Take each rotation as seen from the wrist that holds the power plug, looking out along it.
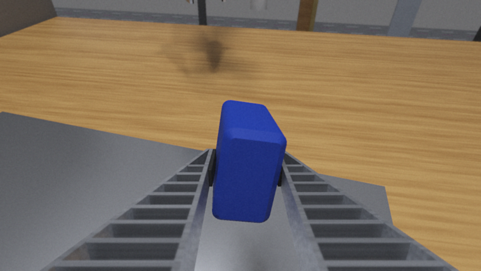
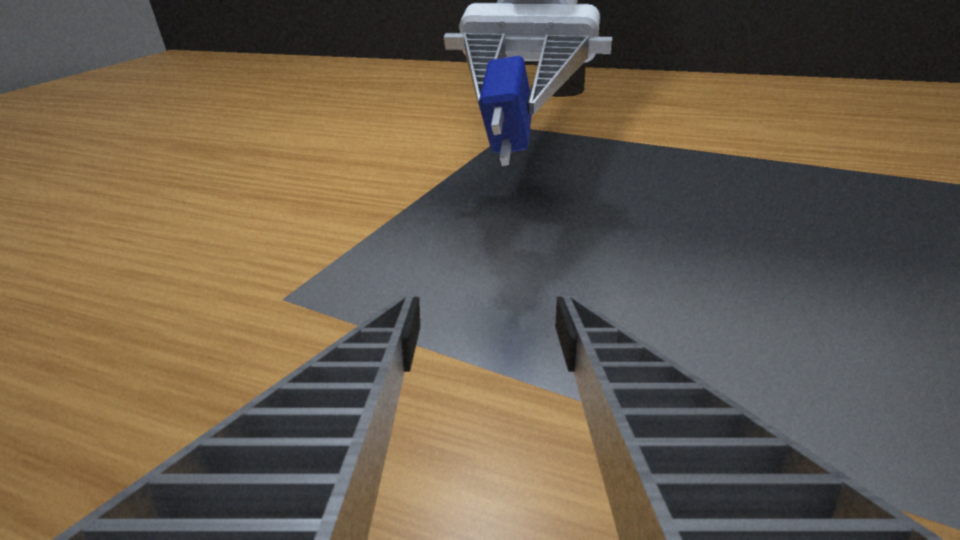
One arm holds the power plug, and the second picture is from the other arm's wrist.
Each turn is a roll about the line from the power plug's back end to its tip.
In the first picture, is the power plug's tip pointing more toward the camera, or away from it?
Away
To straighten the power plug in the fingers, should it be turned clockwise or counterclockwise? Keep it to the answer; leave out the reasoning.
Counterclockwise
